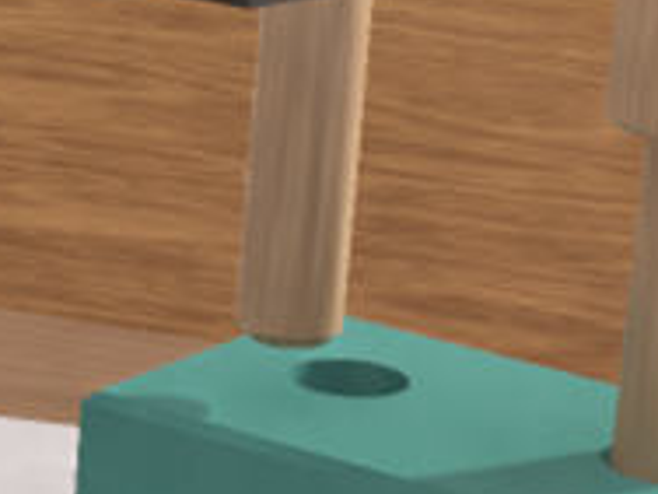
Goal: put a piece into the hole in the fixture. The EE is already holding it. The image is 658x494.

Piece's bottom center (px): (287, 337)
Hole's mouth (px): (349, 377)
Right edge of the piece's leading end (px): (326, 341)
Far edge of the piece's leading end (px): (289, 327)
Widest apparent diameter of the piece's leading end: 77 px
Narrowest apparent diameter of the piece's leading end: 21 px
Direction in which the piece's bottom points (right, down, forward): [-0.10, 0.98, 0.19]
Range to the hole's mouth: 21.7 cm
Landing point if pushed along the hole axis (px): (282, 395)
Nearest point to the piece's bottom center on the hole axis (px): (354, 321)
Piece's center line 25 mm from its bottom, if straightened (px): (313, 33)
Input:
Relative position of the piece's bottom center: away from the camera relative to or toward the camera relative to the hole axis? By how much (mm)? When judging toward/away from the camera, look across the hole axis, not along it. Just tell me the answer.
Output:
Toward, 6.2 mm
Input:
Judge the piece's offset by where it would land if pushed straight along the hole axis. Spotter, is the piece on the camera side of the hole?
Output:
Yes
